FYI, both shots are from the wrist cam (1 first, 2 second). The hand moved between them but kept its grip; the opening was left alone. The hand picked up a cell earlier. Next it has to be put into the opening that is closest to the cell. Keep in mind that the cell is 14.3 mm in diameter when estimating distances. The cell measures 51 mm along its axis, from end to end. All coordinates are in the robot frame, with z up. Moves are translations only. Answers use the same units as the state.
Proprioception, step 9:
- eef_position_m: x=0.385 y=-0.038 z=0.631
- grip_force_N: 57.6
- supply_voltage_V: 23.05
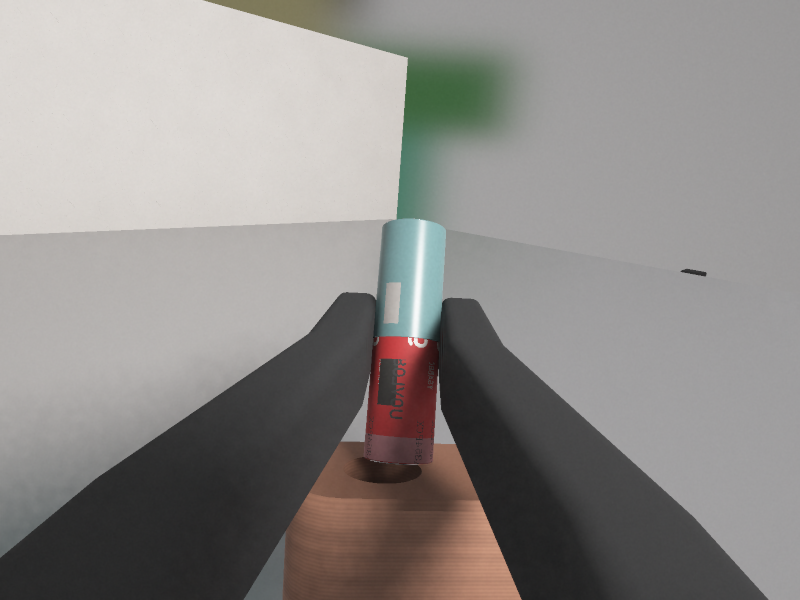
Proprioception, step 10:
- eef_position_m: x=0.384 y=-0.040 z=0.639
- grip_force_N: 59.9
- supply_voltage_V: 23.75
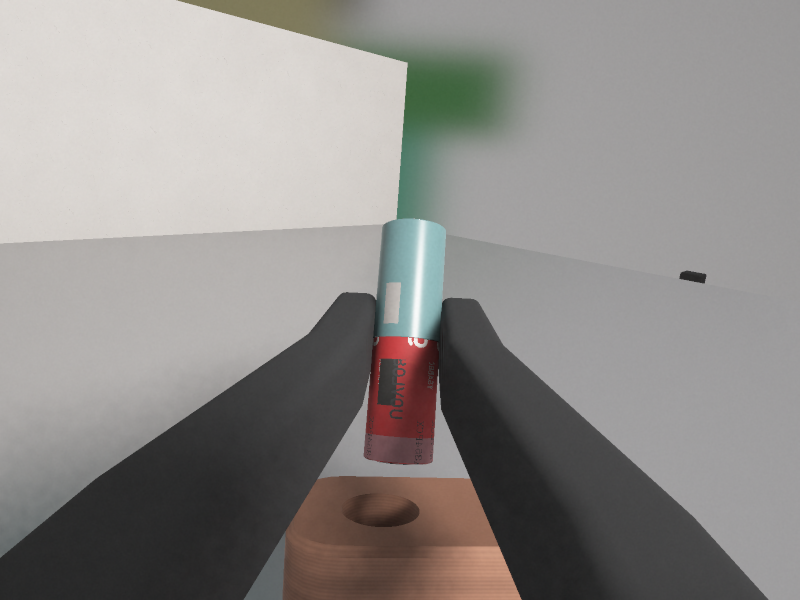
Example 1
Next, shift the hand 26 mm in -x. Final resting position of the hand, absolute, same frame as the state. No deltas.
x=0.358 y=-0.040 z=0.639

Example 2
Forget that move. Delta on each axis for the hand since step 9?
x=-0.001 y=-0.002 z=0.008
